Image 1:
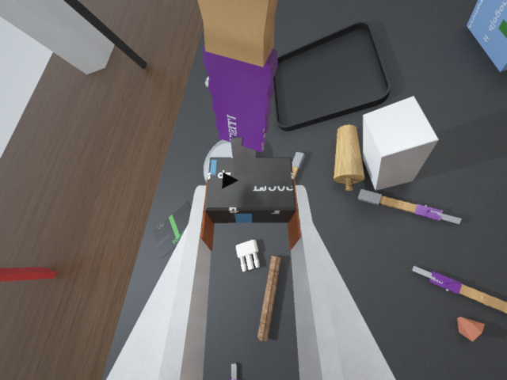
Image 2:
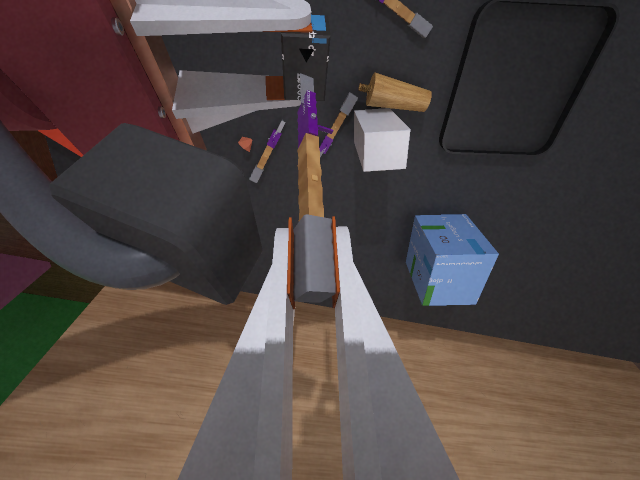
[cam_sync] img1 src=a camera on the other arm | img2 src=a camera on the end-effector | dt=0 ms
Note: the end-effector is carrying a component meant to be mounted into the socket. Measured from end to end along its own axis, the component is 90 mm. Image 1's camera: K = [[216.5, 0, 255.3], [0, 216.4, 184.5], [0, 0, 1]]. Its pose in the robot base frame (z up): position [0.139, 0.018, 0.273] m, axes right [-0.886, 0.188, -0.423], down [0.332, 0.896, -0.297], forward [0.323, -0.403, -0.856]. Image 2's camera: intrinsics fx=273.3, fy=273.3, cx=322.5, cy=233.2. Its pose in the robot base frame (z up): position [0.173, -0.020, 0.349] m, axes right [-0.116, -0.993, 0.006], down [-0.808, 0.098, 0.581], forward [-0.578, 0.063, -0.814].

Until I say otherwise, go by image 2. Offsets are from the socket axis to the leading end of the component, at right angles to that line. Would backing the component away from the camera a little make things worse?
Yes

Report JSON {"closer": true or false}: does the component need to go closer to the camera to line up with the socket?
{"closer": true}

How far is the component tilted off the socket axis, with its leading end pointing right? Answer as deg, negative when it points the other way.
0

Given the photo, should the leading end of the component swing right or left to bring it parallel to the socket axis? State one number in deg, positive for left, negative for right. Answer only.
0

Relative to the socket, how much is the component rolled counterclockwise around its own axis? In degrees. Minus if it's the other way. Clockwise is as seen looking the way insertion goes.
-20

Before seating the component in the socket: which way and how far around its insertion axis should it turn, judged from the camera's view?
counterclockwise 20°

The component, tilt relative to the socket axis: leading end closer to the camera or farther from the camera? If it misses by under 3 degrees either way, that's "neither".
neither

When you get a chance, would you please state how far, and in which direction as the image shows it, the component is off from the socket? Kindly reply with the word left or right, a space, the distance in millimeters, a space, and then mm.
left 1.0 mm
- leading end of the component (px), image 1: (243, 169)
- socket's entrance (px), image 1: (227, 180)
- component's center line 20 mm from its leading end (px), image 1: (242, 123)
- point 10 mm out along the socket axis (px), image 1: (224, 165)
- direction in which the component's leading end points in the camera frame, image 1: [-0.04, 0.41, 0.91]
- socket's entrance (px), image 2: (306, 53)
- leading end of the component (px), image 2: (305, 79)
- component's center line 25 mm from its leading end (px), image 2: (307, 122)
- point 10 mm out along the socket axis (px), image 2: (307, 68)
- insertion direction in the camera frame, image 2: [-0.06, -0.88, 0.47]
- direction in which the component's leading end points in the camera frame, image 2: [-0.06, -0.89, 0.45]
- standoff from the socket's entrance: 8.4 mm
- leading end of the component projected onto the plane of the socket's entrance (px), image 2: (304, 66)
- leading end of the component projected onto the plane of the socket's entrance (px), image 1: (244, 182)
